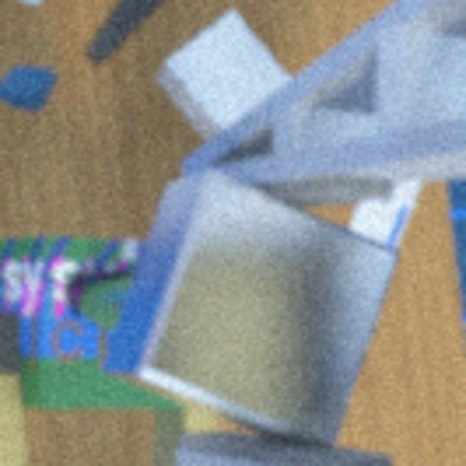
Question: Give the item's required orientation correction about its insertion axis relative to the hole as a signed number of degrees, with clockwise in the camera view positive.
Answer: -20°
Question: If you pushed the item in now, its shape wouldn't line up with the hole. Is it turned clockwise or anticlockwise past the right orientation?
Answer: It's turned clockwise past it.
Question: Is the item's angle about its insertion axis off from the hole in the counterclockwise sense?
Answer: No.
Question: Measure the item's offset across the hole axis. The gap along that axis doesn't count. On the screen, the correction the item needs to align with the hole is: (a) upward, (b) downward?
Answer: (a) upward
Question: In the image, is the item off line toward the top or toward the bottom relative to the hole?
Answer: Toward the bottom
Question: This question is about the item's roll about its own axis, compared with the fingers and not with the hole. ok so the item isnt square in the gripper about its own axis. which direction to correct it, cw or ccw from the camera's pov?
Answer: ccw
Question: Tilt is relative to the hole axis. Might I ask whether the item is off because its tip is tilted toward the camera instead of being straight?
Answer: No
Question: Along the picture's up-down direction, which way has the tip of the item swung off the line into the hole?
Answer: Downward
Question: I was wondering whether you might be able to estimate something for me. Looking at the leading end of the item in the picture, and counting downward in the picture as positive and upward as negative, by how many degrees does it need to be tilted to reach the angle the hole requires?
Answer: -2°
